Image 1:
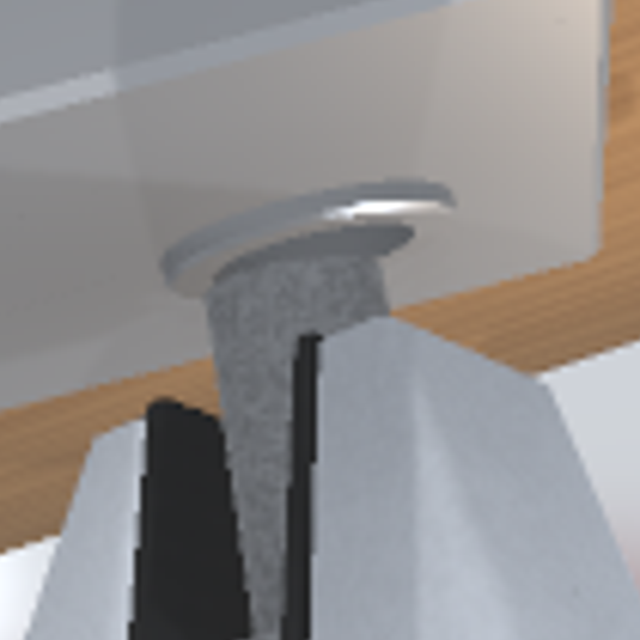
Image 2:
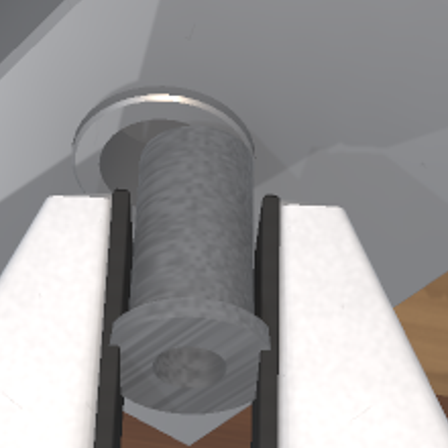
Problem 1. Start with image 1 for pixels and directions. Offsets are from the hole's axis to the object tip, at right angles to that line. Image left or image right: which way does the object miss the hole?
Image left
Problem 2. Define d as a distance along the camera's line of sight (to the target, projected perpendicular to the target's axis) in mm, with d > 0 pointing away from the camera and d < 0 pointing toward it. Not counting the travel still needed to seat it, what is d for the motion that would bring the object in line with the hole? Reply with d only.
-3.2
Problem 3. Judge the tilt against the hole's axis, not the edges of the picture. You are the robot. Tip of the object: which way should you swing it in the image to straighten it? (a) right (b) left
b
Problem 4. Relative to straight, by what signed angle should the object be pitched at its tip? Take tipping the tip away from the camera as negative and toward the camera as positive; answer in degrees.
+4°
